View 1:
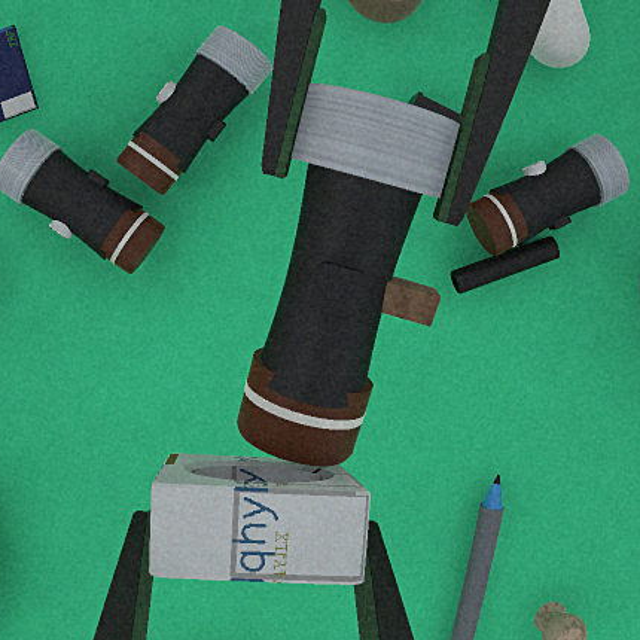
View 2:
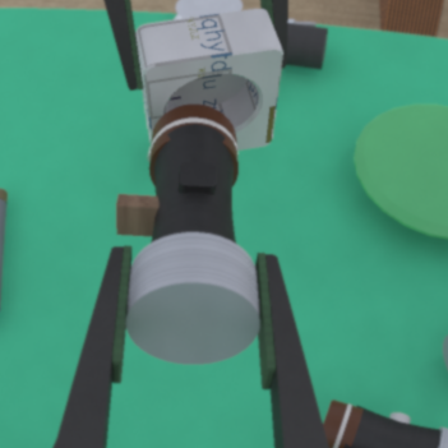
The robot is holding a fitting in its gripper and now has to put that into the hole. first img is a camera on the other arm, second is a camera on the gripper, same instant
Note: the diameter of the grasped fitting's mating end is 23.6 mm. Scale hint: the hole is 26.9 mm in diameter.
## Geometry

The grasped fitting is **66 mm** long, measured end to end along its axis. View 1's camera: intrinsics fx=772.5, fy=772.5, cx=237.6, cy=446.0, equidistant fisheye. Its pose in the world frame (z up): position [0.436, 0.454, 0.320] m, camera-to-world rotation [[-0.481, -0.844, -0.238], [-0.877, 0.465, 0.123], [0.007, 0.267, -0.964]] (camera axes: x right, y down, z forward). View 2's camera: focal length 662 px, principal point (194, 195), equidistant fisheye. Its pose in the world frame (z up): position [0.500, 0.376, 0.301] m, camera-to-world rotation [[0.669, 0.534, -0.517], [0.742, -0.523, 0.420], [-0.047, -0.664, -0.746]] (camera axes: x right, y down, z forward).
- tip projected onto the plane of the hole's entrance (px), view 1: (292, 469)
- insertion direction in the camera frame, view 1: [-0.05, 0.99, 0.11]
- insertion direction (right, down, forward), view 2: [-0.19, -0.83, 0.53]
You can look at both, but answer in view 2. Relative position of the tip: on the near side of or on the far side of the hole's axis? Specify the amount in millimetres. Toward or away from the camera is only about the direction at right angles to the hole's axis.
3 mm to the far side
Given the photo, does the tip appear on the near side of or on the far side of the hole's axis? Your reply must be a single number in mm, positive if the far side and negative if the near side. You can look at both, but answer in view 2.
3
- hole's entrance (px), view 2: (213, 109)
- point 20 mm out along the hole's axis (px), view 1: (264, 365)
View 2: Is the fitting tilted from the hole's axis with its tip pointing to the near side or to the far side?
far side
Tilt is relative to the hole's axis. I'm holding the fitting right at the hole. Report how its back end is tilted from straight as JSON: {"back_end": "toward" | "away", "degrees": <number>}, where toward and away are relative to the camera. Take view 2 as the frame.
{"back_end": "toward", "degrees": 18}
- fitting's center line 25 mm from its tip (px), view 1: (327, 319)
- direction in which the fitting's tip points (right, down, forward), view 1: [-0.23, 0.90, 0.38]
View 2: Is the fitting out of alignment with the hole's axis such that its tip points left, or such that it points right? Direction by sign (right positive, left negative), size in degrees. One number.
8
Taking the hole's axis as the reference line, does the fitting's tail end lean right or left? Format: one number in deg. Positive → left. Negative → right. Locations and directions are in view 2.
8
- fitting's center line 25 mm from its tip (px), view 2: (193, 195)
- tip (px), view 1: (293, 439)
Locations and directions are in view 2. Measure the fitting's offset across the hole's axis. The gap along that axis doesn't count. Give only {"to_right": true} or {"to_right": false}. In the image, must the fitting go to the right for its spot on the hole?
{"to_right": true}
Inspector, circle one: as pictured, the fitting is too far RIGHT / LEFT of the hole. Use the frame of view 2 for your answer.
Left
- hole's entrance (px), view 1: (259, 470)
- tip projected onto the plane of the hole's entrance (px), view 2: (190, 121)
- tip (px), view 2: (194, 137)
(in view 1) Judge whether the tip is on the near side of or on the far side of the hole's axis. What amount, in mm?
4 mm to the far side
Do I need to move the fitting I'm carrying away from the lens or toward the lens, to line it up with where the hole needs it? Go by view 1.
I need to move it toward the lens.
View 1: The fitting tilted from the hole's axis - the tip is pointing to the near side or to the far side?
far side
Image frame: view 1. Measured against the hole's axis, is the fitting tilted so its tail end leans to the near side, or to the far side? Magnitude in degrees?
16° to the near side
